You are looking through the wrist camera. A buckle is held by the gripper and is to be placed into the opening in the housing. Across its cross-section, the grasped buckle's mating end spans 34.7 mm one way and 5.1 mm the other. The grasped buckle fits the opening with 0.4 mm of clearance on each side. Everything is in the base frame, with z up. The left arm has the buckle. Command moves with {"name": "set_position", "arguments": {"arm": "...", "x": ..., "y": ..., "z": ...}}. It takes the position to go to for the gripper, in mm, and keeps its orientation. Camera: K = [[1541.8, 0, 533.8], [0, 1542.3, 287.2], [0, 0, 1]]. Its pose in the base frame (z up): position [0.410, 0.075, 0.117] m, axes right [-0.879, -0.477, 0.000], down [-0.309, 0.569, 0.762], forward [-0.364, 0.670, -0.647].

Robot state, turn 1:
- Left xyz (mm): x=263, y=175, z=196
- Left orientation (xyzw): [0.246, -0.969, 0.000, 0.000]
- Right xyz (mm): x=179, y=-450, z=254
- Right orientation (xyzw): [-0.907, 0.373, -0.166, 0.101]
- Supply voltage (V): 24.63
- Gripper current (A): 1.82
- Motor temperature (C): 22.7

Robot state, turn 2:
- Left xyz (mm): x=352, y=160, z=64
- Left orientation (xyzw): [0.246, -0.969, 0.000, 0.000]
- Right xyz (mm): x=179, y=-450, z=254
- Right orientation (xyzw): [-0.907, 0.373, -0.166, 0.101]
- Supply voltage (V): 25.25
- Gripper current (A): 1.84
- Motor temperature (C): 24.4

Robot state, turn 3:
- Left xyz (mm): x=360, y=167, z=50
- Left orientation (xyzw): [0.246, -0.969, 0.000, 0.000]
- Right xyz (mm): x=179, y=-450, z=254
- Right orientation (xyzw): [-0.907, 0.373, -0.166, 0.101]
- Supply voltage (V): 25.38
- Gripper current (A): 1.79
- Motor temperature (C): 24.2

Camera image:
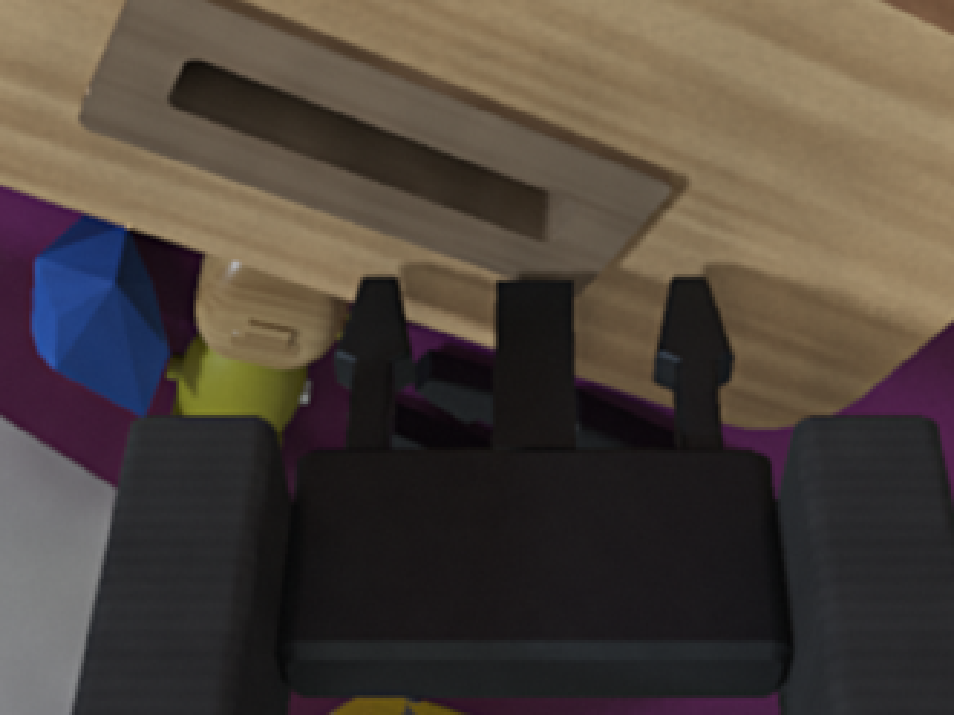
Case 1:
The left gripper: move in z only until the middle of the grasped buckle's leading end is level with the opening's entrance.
{"name": "set_position", "arguments": {"arm": "left", "x": 360, "y": 167, "z": 49}}

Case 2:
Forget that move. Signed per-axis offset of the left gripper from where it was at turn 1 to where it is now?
x=97, y=-8, z=-146

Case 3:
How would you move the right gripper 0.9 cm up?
{"name": "set_position", "arguments": {"arm": "right", "x": 179, "y": -450, "z": 263}}
